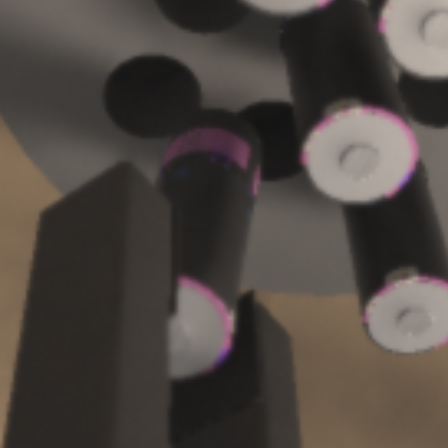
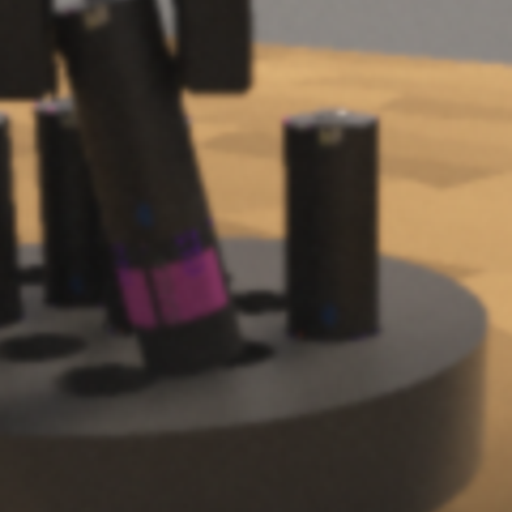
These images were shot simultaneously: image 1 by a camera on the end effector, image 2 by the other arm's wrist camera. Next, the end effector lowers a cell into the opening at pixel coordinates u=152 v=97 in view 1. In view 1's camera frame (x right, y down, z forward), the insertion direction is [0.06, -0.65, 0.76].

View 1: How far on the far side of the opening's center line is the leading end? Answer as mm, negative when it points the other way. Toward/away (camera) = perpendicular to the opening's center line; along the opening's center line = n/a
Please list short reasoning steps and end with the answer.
View 1: leading end at x=216, y=150, opening at x=152, y=97
View 2: leading end at x=195, y=359, opening at x=104, y=379
Let g be the gap along the axis, d the offset away from view 1's camera, and s the offset to the right in view 1
s ≈ 12.2 mm
In view 1 it looks 9.9 mm out along the axis: 0.51 g + 0.86 d - 0.05 s = 9.9
In view 2 it looks 2.7 mm out along the axis: 0.95 g - 0.18 d + 0.24 s = 2.7
Solving: g = 1.9 mm, d = 11.1 mm
=> 11.1
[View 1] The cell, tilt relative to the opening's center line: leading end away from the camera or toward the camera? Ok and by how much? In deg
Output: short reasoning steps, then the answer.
Leading end at x=216, y=150
50 mm back along its center line: x=182, y=279
If it were straight, that would be at x=223, y=321
The difference has a component of 38.5 px toward the camera
At about 4.75 px/mm, that's 38.5 / 4.75 = 8.1 mm
Its tail end leans asin(8.1 / 50) = 9° that way, so its leading end points away from the camera
=> 9° away
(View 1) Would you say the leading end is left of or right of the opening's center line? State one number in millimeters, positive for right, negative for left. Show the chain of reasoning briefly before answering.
Leading end at x=216, y=150, opening at x=152, y=97
Gap along the axis ≈ 1.9 mm
Pushed straight in, it lands at x=215, y=145
Its miss has a component of 62.8 px right
Scale that way ≈ 5.13 px/mm
Offset = 62.8 / 5.13 = 12.2 mm
=> 12.2
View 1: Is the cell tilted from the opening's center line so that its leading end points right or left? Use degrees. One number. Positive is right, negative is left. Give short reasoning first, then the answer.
Leading end at x=216, y=150
50 mm back along its center line: x=182, y=279
If it were straight, that would be at x=223, y=321
The difference has a component of 41.8 px left
At about 6.29 px/mm, that's 41.8 / 6.29 = 6.6 mm
Its tail end leans asin(6.6 / 50) = 8° that way, so its leading end points right
=> 8
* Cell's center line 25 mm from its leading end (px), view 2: x=160, y=226
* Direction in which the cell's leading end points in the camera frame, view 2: [0.23, 0.92, 0.31]
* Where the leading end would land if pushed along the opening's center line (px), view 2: x=195, y=369
